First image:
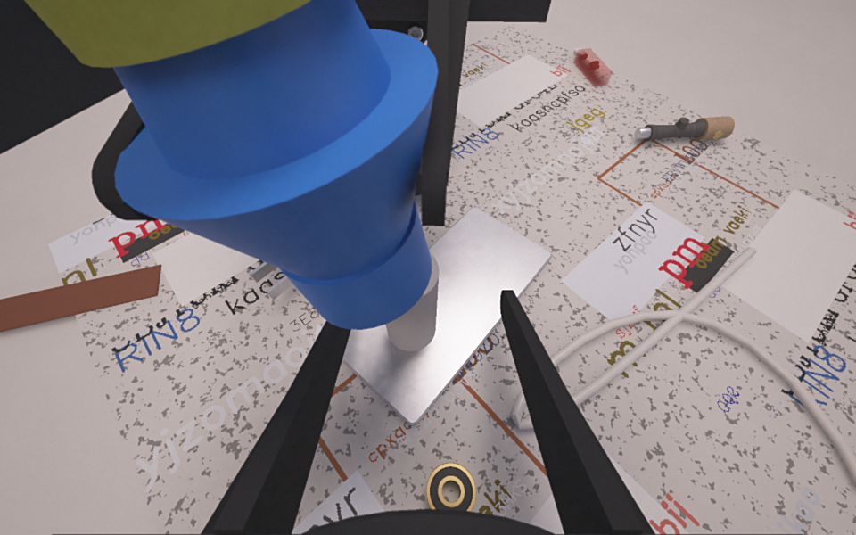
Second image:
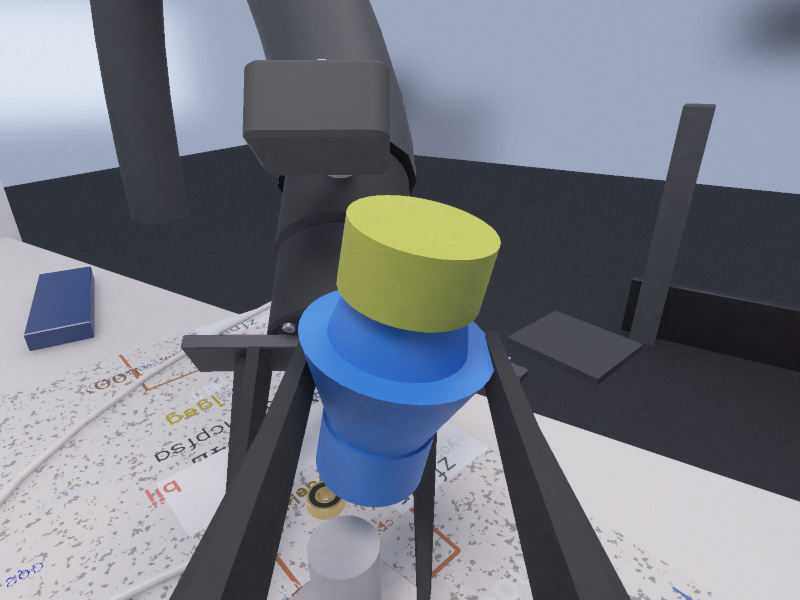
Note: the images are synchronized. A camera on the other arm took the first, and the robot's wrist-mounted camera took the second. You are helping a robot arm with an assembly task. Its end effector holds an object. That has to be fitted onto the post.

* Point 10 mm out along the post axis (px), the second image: (341, 520)
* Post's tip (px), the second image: (343, 545)
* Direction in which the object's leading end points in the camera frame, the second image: [-0.19, 0.85, 0.49]
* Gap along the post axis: 19 mm
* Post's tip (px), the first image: (406, 270)
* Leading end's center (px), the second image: (369, 461)
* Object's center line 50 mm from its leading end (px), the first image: (258, 65)

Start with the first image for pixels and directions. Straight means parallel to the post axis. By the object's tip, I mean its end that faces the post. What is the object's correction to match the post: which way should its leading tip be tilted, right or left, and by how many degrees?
Left, 10 degrees

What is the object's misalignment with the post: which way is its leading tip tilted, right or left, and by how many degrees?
Right, 10 degrees
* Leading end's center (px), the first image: (370, 273)

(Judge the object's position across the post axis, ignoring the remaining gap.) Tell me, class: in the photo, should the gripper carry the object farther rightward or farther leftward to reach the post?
It should carry it farther rightward.

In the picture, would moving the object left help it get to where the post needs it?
No
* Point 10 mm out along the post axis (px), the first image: (404, 252)
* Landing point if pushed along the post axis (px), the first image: (379, 307)
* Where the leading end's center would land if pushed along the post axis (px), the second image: (371, 508)

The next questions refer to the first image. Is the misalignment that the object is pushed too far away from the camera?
No

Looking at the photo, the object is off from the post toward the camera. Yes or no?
Yes

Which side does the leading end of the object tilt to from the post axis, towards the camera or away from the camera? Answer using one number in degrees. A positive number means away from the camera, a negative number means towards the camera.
-7

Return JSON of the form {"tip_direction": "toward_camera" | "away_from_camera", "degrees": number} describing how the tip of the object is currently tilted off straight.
{"tip_direction": "toward_camera", "degrees": 7}

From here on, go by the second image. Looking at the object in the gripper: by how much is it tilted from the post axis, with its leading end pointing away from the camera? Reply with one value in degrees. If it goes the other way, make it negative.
6

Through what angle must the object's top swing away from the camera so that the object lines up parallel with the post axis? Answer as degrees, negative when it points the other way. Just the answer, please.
6
